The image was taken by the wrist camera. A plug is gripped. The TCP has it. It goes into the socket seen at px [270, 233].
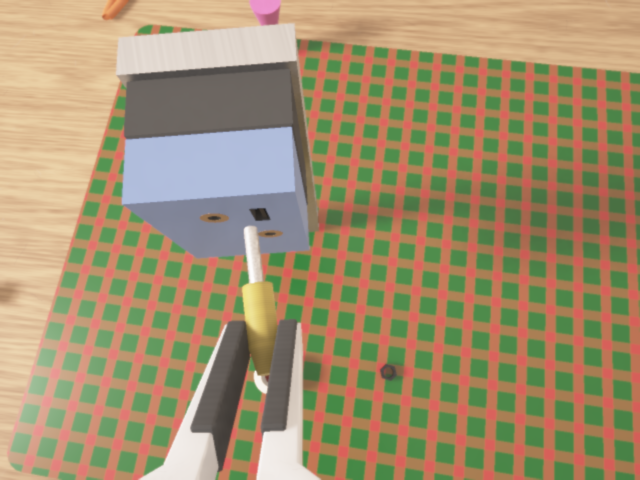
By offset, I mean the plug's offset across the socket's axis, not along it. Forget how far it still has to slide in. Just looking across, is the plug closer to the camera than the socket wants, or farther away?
closer

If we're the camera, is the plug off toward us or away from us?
toward us

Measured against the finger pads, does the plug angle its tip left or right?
Left

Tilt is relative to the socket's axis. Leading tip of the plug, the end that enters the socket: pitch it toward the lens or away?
Toward the lens

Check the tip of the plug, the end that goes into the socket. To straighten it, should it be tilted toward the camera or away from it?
Toward the camera
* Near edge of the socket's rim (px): (270, 232)
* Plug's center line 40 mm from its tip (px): (267, 367)
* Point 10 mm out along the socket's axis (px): (271, 259)
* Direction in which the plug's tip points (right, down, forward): [-0.17, -0.92, 0.36]
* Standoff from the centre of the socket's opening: 9 mm
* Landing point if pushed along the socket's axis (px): (249, 199)
